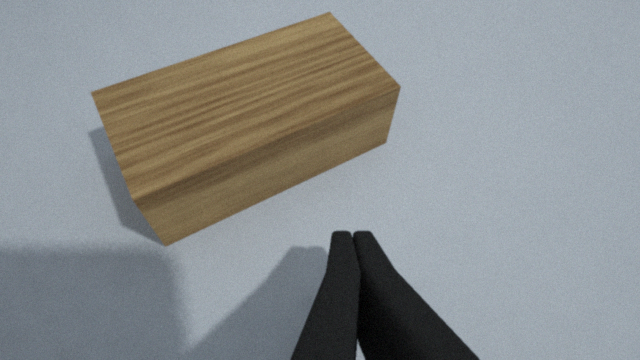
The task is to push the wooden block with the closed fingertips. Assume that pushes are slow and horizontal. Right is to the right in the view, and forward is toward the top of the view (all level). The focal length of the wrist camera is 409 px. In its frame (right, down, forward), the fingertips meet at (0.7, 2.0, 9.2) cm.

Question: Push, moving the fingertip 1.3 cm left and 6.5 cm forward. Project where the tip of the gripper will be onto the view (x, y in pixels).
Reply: (300, 66)

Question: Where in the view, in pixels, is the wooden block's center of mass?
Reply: (253, 120)

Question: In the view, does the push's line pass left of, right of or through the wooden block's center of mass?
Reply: Right of it

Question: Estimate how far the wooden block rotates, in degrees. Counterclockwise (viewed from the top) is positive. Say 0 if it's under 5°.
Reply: 44

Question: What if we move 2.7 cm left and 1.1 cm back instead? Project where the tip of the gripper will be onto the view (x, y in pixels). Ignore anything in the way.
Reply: (224, 318)
